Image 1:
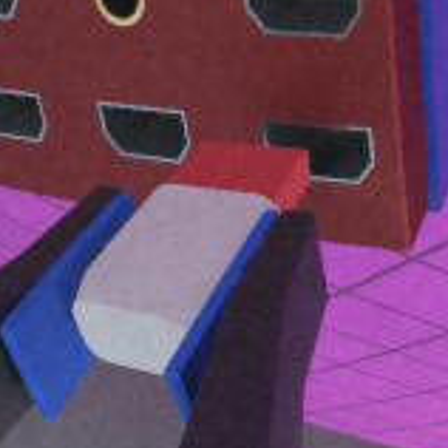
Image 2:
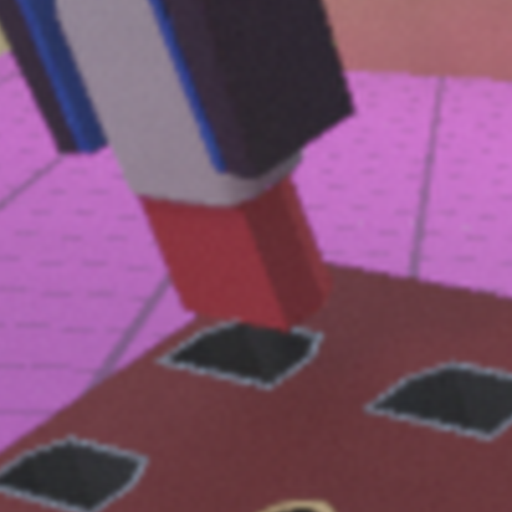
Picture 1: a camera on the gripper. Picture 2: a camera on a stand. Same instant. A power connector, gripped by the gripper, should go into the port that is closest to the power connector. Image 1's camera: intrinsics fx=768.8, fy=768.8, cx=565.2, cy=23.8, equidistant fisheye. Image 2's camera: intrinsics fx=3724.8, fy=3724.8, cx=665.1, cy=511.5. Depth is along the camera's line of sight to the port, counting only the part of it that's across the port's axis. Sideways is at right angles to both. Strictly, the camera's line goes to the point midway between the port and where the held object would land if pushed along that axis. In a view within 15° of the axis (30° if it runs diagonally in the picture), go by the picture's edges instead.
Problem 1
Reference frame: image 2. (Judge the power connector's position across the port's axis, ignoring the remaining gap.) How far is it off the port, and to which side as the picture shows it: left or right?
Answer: 3.9 mm to the right
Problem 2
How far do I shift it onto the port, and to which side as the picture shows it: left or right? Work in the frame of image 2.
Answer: 3.9 mm to the left
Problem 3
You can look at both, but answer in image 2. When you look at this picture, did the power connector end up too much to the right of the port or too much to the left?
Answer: right
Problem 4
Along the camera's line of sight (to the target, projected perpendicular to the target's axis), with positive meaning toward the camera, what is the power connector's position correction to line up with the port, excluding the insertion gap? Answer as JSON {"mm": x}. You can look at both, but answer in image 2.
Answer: {"mm": -6.8}
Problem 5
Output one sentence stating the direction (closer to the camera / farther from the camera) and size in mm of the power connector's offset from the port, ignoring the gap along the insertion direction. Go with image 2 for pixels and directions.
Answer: The power connector is 6.8 mm closer to the camera.
